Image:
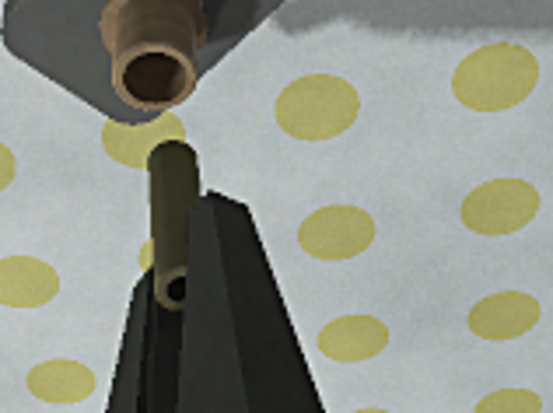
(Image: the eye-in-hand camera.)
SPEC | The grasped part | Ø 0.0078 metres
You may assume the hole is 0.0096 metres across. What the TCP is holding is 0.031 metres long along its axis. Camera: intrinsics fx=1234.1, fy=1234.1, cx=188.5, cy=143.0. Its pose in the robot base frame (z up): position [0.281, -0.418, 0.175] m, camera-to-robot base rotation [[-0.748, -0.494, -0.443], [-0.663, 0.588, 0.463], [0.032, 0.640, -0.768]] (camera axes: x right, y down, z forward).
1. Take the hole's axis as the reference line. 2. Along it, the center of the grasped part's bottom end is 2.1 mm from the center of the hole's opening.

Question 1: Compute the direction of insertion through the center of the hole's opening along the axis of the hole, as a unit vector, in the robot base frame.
[0.00, 0.00, -1.00]
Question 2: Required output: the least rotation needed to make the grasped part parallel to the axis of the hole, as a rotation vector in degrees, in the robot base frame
[-7, -4, 0]
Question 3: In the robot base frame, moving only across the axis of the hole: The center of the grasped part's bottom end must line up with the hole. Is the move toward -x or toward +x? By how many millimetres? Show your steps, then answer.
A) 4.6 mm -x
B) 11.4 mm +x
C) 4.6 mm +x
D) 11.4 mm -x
Move to the right ≈ -2.3 mm, along [-0.74, -0.67, 0.00]
Move further from the camera ≈ -14.4 mm, along [-0.67, 0.74, 0.00]
x: -2.3 × -0.74 + -14.4 × -0.67 = 11.4 mm
So: B
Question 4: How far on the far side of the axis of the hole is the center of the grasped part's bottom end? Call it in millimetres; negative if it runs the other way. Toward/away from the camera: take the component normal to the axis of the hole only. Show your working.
Tip at (172, 161), hole at (155, 78)
Gap along the axis ≈ 2.1 mm
Pushed straight in, it lands at (172, 152)
Its miss has a component of 74.5 px further from the camera
Scale that way ≈ 5.16 px/mm
Offset = 74.5 / 5.16 = 14.4 mm
So: 14.4
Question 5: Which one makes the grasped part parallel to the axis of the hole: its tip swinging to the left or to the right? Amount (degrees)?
2° right
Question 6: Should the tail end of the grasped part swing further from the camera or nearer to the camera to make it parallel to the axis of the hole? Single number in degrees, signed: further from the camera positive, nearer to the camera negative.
7
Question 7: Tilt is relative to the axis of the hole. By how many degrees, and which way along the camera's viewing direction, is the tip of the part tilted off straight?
7° away from the camera
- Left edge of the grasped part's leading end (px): (147, 162)
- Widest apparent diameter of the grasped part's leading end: 50 px
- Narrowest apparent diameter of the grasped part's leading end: 42 px
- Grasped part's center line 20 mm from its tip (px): (179, 239)
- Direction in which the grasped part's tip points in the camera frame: [-0.06, -0.53, 0.84]
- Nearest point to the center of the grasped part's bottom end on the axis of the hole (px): (155, 87)
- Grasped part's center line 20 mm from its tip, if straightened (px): (175, 253)
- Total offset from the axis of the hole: 14.6 mm
